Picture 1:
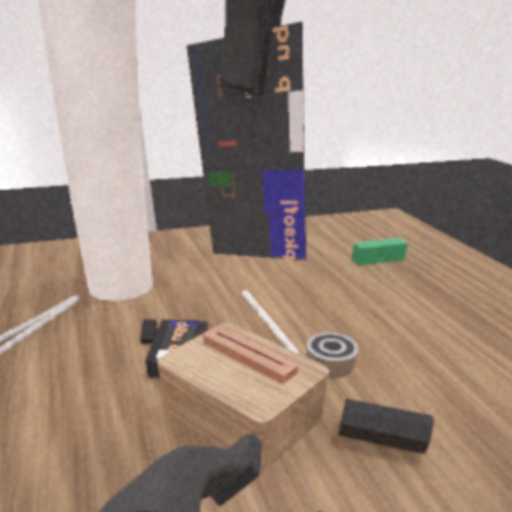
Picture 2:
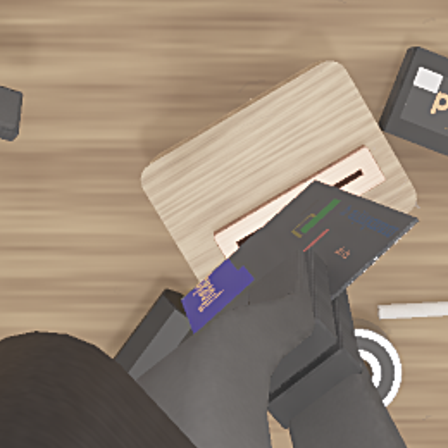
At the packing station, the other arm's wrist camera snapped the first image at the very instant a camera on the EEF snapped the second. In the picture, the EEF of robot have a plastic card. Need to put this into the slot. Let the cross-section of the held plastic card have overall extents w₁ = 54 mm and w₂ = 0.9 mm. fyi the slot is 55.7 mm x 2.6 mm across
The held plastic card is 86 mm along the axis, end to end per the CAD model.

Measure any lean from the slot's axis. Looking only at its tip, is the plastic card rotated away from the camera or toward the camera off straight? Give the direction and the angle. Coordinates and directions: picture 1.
Toward the camera, 7.4°
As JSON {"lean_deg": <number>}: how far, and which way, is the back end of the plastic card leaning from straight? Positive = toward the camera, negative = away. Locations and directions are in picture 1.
{"lean_deg": -7.4}
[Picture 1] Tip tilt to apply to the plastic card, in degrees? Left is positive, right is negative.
+5.2°
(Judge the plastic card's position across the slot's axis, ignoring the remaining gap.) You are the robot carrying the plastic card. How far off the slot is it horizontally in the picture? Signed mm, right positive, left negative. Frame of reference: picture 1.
+4 mm
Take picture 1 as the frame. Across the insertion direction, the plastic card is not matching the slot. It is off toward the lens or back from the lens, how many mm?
Toward the lens, 20 mm.
